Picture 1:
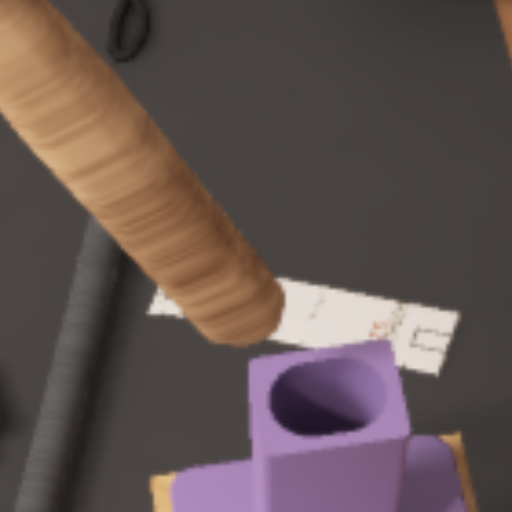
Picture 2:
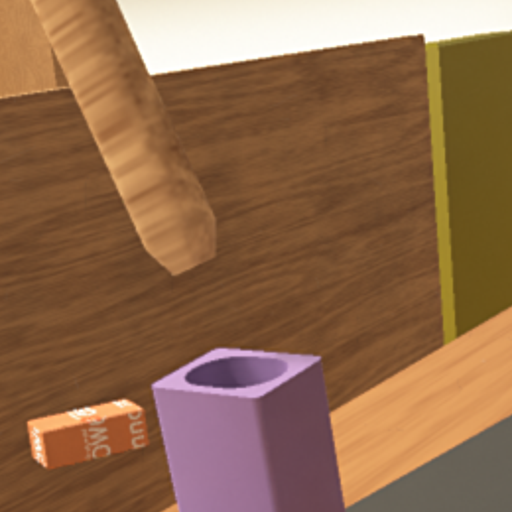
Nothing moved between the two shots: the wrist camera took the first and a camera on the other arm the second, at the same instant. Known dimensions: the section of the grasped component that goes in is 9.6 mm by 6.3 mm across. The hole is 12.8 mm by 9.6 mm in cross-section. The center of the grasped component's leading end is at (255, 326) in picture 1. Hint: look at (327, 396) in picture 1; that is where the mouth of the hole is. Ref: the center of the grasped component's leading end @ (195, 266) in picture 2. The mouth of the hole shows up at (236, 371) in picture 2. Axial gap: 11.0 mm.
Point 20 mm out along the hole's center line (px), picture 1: (331, 306)
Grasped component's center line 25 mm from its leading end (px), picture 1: (162, 216)
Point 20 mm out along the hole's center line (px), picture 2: (203, 200)
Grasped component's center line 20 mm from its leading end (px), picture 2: (121, 105)
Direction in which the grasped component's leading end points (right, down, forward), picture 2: [0.41, 0.90, 0.14]
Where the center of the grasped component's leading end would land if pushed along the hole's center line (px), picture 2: (212, 354)
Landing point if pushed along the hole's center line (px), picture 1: (257, 374)
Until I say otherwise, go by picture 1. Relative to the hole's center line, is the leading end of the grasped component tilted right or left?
Right
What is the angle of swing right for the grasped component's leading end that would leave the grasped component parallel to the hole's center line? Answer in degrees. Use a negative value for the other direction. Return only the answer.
-19
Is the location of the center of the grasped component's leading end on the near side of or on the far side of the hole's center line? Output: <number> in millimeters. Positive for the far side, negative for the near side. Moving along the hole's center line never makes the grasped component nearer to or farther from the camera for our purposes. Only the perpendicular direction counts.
3.1
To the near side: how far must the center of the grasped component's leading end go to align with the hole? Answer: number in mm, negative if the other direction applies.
3.1
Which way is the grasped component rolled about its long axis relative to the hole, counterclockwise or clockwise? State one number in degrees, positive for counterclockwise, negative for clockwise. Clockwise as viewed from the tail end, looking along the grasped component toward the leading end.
4
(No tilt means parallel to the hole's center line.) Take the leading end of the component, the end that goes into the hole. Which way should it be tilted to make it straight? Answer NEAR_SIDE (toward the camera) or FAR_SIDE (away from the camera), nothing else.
NEAR_SIDE
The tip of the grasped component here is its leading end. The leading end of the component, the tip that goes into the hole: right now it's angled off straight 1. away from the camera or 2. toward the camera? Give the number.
1
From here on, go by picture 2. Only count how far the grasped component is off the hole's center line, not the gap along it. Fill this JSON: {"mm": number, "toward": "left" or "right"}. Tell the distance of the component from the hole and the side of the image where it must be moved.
{"mm": 2.4, "toward": "right"}
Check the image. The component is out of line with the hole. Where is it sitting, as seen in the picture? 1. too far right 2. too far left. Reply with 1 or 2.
2
